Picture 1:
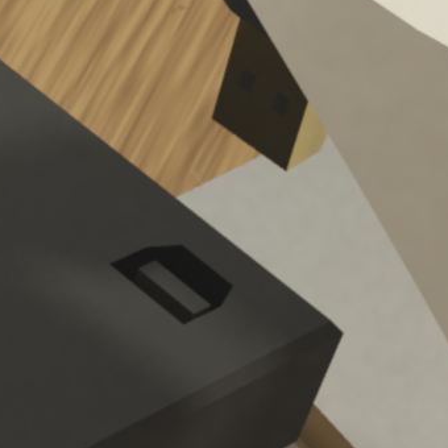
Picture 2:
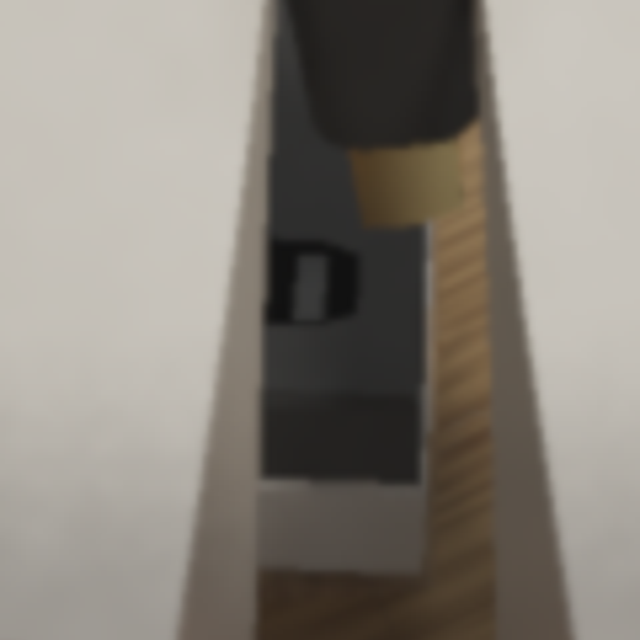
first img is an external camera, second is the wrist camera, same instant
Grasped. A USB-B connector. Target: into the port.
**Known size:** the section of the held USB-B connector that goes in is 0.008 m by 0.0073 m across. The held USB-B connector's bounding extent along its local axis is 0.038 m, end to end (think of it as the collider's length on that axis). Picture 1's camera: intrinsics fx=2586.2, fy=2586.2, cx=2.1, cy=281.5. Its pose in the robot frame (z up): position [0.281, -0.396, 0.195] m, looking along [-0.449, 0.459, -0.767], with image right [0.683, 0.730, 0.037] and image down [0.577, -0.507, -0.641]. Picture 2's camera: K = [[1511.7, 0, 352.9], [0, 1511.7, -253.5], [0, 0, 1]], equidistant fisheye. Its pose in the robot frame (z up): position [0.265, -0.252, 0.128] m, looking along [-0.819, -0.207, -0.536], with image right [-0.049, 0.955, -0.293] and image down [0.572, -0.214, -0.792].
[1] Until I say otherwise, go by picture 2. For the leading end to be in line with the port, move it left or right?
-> Left

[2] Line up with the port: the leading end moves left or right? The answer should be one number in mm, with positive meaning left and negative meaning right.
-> 8.0

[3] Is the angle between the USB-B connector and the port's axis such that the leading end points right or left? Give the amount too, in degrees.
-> Right, 6°

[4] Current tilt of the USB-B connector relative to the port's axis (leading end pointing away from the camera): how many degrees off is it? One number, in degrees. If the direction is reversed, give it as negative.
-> -1

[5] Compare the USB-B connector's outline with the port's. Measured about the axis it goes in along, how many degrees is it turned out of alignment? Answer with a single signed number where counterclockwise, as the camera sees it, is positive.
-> +2 degrees

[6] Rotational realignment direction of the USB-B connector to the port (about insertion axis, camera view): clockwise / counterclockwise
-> clockwise

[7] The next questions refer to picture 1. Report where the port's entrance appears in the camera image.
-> (177, 279)

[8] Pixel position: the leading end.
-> (275, 130)

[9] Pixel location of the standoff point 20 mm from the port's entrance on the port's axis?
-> (250, 82)

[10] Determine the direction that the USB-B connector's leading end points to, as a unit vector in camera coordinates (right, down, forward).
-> [-0.16, 0.72, 0.67]

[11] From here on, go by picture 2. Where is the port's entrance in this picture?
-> (310, 282)

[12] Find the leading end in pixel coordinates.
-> (413, 184)

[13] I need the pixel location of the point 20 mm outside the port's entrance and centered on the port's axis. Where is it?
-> (301, 120)

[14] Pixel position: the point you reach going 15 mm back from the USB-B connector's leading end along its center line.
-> (392, 45)

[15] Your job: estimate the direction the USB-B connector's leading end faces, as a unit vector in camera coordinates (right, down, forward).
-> [0.12, 0.82, 0.56]

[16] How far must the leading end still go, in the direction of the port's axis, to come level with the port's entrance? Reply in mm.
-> 12.2 mm

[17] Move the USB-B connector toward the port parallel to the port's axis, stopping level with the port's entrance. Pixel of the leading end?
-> (410, 277)

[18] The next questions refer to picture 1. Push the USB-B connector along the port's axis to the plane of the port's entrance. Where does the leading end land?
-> (231, 245)

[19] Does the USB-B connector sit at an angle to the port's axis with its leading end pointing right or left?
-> Right

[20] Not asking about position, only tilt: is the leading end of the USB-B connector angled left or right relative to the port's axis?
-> Right
